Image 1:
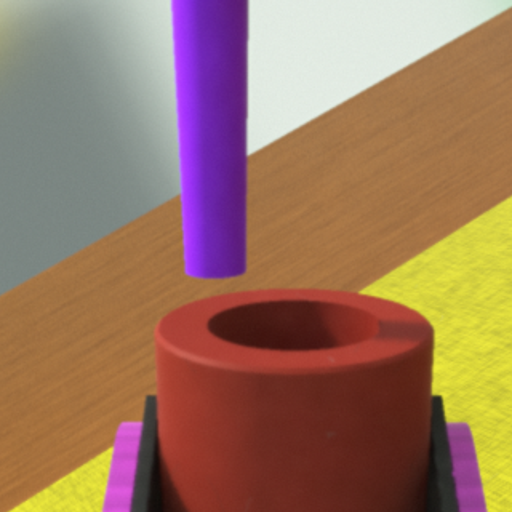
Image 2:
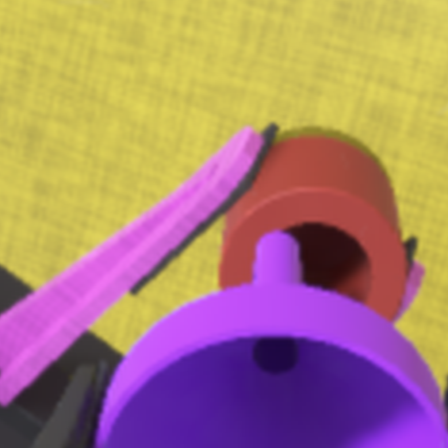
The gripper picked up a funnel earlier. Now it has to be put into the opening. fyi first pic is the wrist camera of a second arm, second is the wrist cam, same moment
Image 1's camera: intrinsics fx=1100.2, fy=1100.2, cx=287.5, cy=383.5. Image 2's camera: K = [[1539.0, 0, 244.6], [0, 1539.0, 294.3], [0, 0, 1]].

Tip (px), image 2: (277,251)
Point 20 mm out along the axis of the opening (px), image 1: (294,103)
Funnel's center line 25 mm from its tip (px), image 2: (276,330)
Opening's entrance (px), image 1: (294,323)
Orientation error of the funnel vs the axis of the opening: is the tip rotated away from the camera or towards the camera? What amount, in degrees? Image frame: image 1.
0°
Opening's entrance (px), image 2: (312,277)
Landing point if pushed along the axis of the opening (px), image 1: (217,319)
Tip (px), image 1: (215,271)
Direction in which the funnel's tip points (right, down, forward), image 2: [0.03, -0.40, 0.92]
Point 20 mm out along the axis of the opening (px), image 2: (314,340)
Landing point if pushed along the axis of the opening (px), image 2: (278,238)
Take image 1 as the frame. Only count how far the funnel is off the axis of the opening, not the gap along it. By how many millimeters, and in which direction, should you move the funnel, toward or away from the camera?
1.5 mm toward the camera
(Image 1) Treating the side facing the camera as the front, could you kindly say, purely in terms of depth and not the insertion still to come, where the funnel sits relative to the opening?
Behind it
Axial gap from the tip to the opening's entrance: 0.47 cm
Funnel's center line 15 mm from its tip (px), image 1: (212,105)
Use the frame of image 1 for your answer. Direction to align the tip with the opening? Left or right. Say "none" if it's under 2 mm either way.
Right
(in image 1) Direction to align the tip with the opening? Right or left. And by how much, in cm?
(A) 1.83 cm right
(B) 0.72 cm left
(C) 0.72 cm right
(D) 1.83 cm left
C
